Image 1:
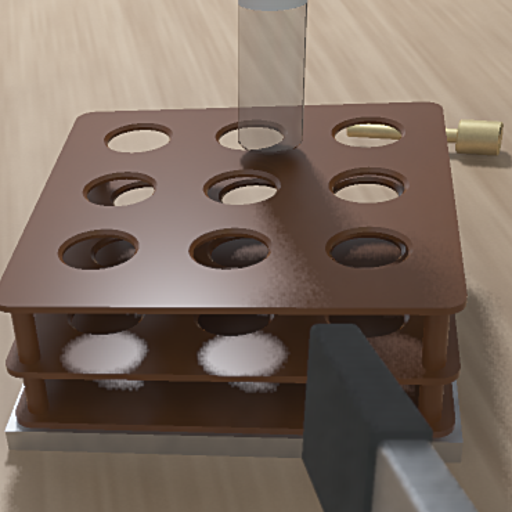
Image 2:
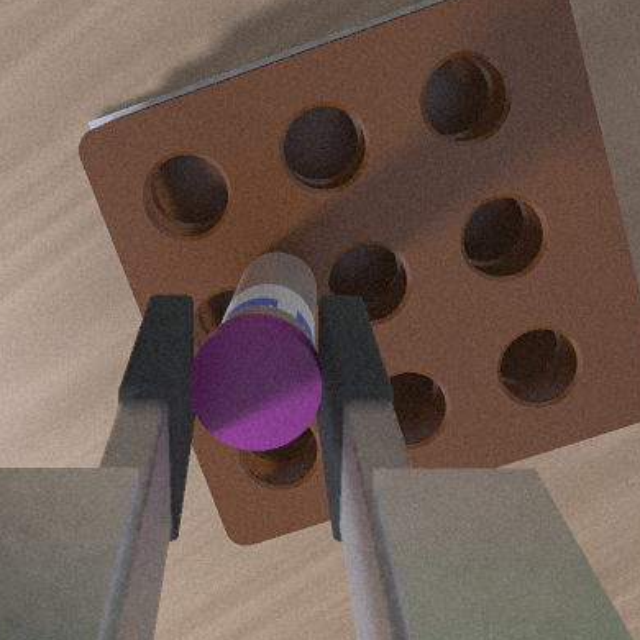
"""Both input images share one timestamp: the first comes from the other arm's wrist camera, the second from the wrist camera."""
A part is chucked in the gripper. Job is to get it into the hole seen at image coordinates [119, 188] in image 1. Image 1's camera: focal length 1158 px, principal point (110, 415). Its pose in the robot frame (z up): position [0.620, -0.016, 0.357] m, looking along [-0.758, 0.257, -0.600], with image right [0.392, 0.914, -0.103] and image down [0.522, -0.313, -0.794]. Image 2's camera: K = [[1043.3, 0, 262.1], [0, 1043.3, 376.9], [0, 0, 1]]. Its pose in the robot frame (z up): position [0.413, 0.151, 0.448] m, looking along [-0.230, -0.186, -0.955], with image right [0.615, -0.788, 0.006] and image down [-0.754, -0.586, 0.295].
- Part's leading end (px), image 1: (270, 143)
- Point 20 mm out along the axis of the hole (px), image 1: (111, 112)
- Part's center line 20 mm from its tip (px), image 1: (271, 64)
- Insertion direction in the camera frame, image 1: [0.10, 0.79, 0.60]
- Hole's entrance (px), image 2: (408, 410)
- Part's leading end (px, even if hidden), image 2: (278, 289)
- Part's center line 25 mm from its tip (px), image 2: (271, 316)
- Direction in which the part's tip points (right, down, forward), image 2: [0.06, -0.28, 0.96]
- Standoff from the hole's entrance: 0.27 cm
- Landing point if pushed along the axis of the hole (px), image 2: (278, 286)
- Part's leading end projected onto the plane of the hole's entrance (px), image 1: (270, 153)

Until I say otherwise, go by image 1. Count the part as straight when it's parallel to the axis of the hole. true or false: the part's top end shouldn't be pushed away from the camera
true

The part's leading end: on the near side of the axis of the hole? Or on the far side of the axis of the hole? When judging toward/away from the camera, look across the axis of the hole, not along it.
Far side

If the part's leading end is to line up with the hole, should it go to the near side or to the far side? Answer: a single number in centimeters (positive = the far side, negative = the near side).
-1.32

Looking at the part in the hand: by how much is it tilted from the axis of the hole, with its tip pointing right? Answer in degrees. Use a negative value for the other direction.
-2

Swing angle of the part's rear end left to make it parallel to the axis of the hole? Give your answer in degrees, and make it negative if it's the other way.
+2

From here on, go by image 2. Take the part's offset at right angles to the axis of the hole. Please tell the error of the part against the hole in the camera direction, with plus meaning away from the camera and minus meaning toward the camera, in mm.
-35.3 mm

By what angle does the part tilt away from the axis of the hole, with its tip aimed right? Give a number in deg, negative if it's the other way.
+4

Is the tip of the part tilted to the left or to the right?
The tip is tilted to the right.
